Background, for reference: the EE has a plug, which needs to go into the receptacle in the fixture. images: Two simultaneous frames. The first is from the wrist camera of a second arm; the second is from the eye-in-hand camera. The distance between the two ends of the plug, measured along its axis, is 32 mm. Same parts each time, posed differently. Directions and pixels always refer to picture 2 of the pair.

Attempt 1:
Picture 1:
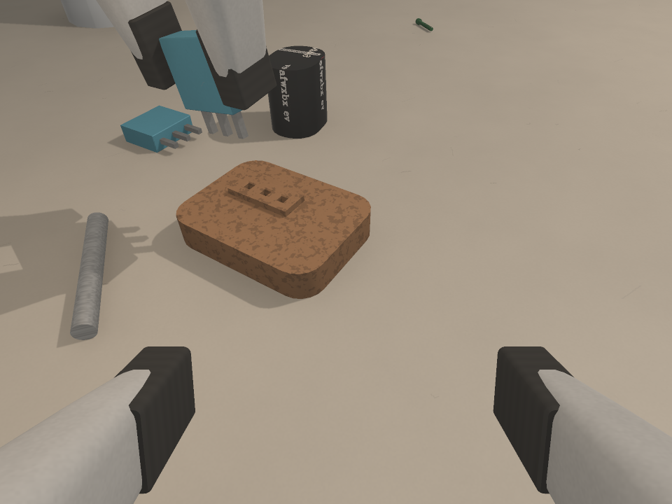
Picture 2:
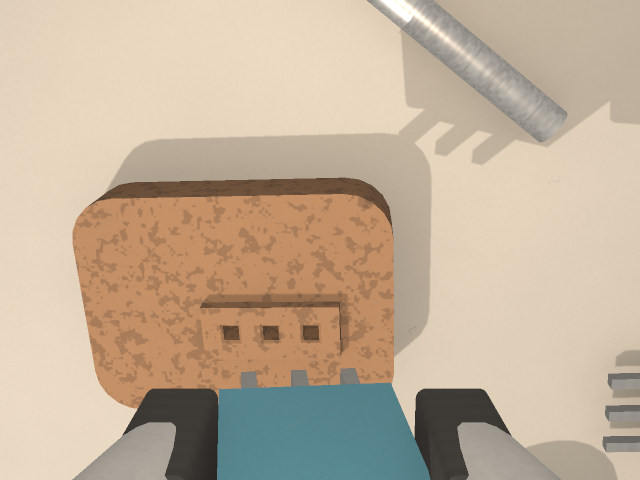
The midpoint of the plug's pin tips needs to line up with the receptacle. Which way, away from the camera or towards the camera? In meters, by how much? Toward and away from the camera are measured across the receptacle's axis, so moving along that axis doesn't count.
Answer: Away, 0.0071 m
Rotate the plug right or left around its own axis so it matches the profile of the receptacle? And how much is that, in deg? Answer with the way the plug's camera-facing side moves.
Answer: Left, 4.6°
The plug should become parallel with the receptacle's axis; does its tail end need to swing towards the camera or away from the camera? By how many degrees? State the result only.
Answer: Away, 2.8°
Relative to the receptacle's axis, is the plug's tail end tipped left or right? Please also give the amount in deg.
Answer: Right, 11.3°
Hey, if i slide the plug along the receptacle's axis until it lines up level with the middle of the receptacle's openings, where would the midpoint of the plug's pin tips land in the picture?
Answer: (310, 310)
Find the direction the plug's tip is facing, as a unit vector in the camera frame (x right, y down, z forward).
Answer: [-0.13, -0.34, 0.93]

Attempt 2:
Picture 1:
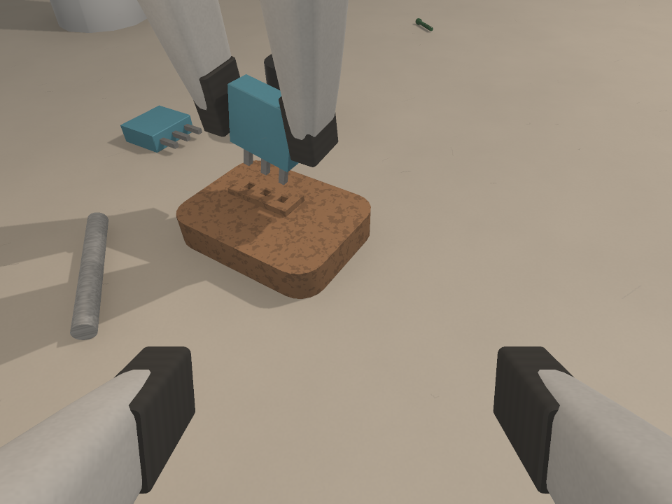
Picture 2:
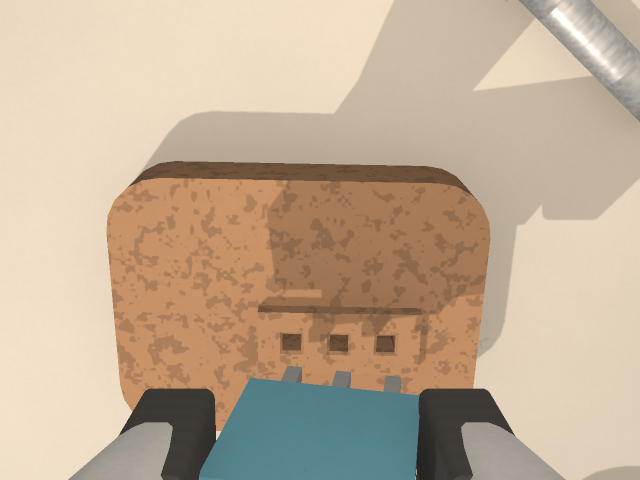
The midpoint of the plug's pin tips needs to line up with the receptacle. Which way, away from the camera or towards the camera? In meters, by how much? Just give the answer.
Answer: Towards, 0.0022 m
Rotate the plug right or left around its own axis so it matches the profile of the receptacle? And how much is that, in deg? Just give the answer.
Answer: Right, 1.2°
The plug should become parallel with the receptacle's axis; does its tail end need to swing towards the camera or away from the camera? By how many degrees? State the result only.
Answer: Away, 1.0°
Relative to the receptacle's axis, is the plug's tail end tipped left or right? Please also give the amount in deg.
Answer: Left, 10.9°
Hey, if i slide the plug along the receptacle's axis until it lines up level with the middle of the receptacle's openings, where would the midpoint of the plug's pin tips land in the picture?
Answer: (341, 355)
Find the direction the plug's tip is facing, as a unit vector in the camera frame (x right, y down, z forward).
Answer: [0.19, -0.32, 0.93]

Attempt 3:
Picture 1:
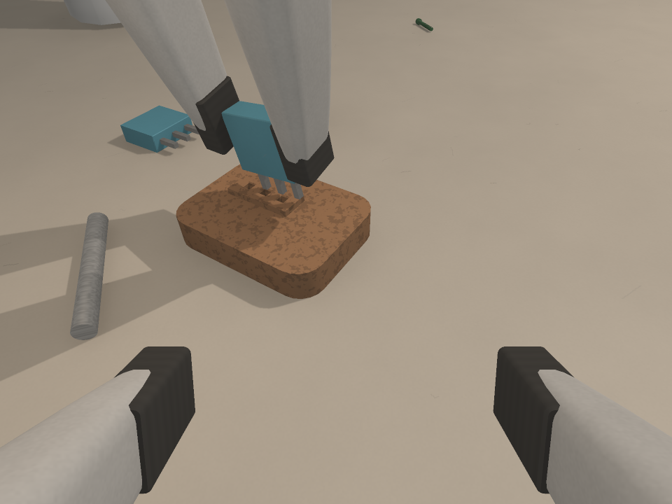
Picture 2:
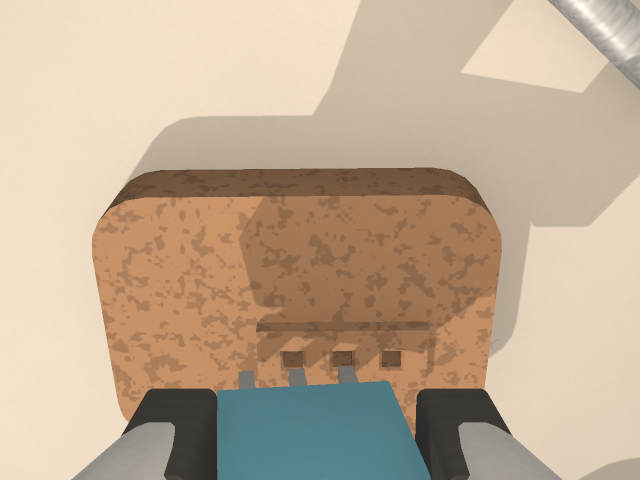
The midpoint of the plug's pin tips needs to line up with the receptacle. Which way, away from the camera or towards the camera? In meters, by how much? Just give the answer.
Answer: Towards, 0.0013 m
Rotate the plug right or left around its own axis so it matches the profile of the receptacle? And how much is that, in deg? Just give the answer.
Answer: Left, 2.6°
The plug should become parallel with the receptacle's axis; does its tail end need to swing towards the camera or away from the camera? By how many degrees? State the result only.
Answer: Away, 4.8°
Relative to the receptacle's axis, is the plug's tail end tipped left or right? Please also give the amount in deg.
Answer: Right, 8.2°
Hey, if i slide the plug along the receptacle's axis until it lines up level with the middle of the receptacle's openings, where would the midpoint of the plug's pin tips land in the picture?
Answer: (296, 367)
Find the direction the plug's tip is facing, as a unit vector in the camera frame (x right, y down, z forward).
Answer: [-0.14, -0.35, 0.92]

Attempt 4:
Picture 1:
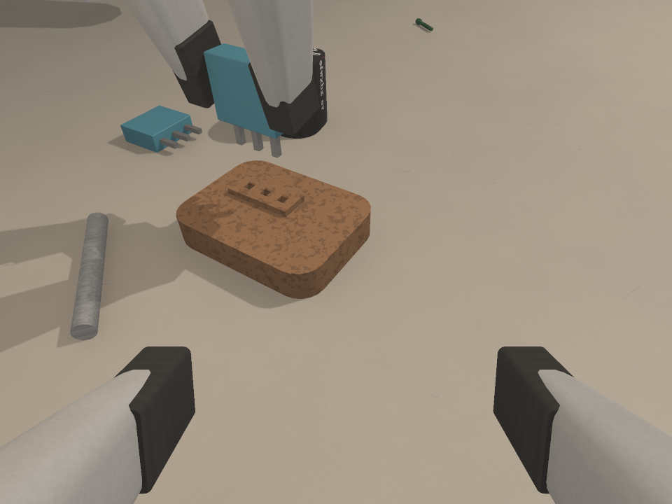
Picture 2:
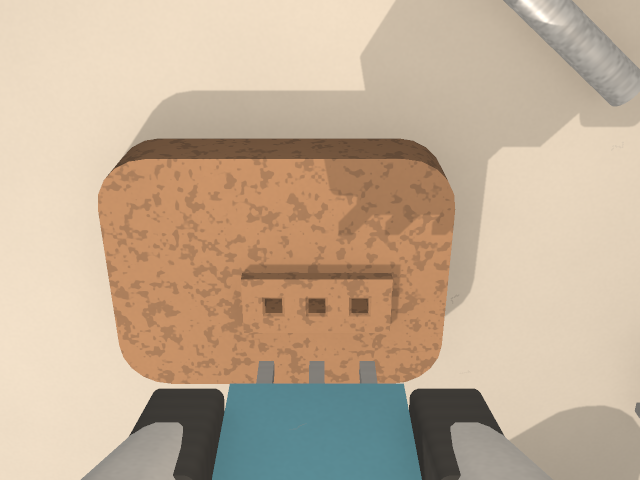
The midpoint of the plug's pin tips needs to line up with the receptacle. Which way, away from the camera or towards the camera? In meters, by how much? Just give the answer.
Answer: 0.0000 m
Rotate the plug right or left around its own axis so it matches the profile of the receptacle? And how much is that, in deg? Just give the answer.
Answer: 0.0°
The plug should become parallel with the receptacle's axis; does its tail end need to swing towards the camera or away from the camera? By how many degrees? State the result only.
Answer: 0.0°
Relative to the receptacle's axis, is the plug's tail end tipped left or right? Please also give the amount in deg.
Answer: 0.0°
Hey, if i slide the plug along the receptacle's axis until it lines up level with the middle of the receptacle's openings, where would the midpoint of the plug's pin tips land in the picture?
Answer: (316, 306)
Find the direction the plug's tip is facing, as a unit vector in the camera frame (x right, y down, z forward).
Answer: [0.00, -0.43, 0.90]
